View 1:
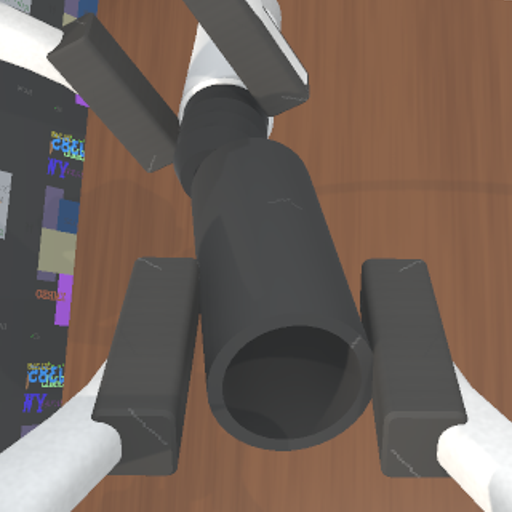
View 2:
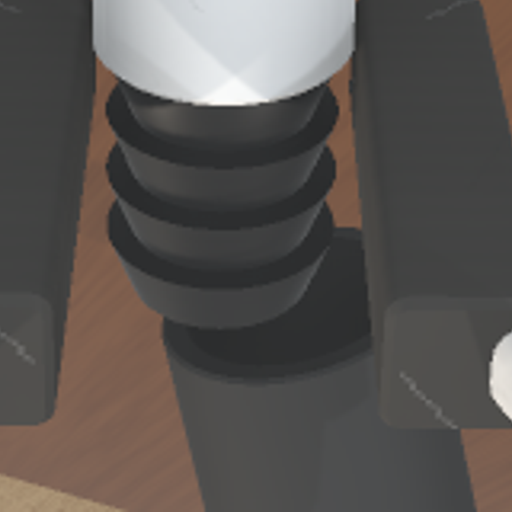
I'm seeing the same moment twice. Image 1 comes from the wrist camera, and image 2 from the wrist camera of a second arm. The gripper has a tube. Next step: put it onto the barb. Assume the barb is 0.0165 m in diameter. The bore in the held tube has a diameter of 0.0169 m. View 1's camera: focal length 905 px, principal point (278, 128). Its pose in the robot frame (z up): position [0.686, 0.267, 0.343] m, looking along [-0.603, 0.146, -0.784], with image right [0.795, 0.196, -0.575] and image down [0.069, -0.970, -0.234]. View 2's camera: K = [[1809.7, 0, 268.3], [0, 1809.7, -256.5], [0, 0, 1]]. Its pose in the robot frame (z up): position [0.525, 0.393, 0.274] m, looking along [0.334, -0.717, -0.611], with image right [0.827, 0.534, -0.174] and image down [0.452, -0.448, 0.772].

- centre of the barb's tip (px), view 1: (216, 179)
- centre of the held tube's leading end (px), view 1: (251, 192)
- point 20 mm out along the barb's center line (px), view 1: (205, 256)
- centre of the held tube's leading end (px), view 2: (293, 297)
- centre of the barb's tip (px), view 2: (219, 274)
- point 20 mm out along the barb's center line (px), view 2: (216, 498)
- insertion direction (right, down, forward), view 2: [0.02, -0.95, -0.31]
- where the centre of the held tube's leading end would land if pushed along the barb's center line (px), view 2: (295, 253)
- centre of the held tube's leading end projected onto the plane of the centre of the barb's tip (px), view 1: (252, 178)

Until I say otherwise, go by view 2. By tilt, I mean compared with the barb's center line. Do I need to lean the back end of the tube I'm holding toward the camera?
No.

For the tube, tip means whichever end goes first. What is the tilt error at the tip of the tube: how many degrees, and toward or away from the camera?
4° away from the camera

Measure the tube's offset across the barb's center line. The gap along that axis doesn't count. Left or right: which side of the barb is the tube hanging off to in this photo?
right

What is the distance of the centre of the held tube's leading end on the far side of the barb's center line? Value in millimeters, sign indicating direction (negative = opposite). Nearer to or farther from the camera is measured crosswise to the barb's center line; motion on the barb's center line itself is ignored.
3

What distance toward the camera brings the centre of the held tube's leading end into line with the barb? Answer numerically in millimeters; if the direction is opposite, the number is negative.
3

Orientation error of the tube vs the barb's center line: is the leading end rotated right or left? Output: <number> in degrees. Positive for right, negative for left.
-13

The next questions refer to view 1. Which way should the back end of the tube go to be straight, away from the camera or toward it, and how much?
Away from the camera, 11 degrees.

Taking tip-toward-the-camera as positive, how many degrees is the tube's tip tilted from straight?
-11 degrees
